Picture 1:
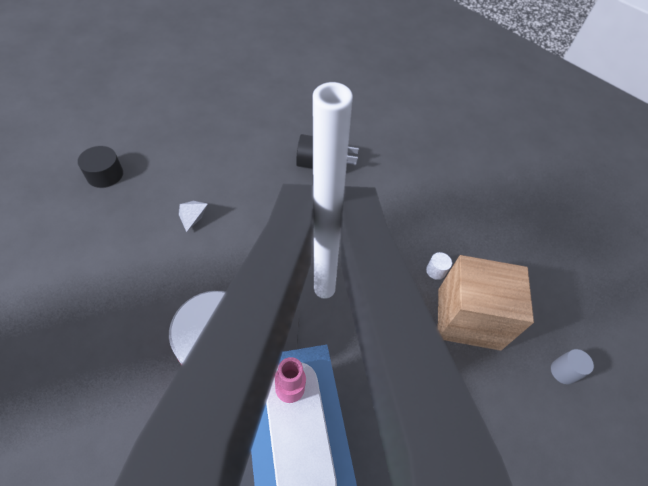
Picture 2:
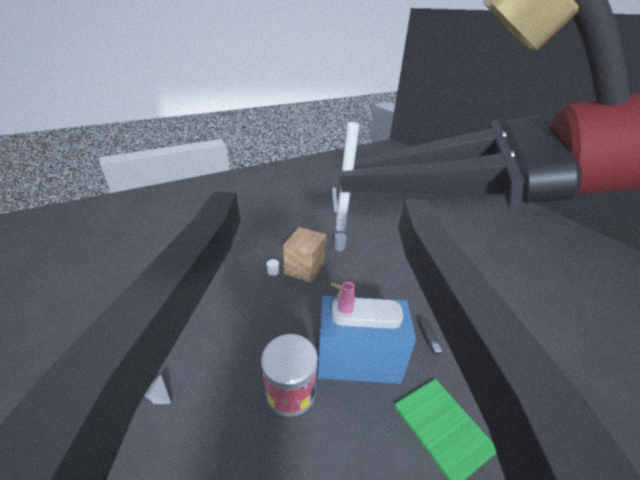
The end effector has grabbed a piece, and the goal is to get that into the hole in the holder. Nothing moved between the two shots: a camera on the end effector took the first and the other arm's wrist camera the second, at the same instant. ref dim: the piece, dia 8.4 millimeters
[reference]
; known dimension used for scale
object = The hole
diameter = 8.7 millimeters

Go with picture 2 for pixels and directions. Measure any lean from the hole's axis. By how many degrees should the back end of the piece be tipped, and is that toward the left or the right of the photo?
2°, toward the left.
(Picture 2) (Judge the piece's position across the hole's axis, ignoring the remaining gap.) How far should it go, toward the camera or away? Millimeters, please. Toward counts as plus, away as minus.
+14.1 mm
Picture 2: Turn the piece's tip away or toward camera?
toward
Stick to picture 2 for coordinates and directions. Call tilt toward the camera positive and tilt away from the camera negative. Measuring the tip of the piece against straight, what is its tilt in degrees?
-3°
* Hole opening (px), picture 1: (290, 369)
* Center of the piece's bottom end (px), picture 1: (324, 288)
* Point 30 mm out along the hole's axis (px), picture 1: (291, 347)
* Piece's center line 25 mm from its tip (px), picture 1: (326, 258)
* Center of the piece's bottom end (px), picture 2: (340, 228)
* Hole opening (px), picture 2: (348, 285)
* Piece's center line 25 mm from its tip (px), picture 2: (343, 205)
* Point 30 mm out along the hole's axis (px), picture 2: (351, 262)
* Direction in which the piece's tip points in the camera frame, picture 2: [-0.05, 0.77, 0.64]
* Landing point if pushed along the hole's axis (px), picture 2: (336, 274)
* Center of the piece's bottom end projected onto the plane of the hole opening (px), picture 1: (316, 341)
